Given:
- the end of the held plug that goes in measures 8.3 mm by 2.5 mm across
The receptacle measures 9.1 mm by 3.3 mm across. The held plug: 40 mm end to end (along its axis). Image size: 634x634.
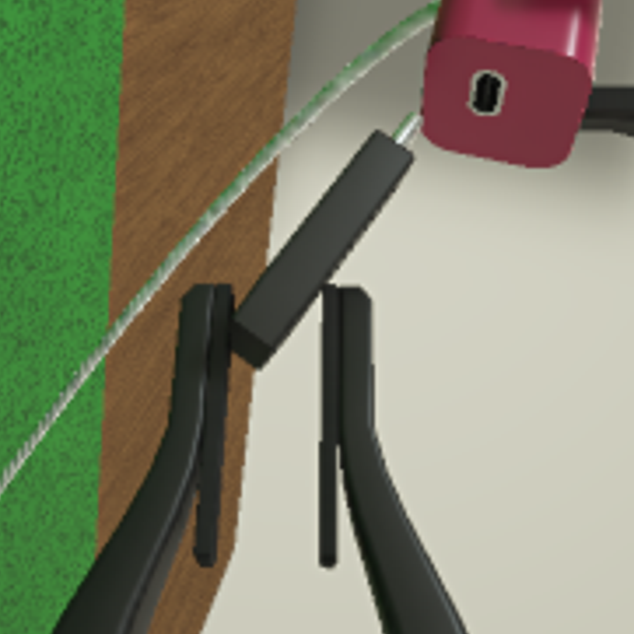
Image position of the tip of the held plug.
(411, 126)
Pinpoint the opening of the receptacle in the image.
(486, 93)
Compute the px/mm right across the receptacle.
7.1
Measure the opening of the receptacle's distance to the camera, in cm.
14.2 cm
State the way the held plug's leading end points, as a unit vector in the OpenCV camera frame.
[0.56, -0.67, 0.50]
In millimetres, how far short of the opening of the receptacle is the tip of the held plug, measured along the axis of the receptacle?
6 mm
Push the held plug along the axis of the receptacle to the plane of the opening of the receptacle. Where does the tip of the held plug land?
(420, 91)
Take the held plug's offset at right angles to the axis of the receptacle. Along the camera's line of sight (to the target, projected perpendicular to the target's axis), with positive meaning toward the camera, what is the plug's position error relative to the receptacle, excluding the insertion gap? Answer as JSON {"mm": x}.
{"mm": -3}
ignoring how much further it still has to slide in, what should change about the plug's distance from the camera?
make it closer
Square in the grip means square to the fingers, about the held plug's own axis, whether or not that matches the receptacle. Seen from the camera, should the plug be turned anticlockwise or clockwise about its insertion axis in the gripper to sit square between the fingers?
Anticlockwise
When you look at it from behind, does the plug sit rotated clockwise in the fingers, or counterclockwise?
clockwise
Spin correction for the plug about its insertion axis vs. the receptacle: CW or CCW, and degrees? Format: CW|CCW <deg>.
CCW 14
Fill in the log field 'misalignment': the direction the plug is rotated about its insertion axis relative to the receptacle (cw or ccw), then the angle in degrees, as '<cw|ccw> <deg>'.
cw 14
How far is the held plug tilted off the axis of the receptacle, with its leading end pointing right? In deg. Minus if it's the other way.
+19
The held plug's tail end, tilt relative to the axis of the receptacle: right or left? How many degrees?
19° left
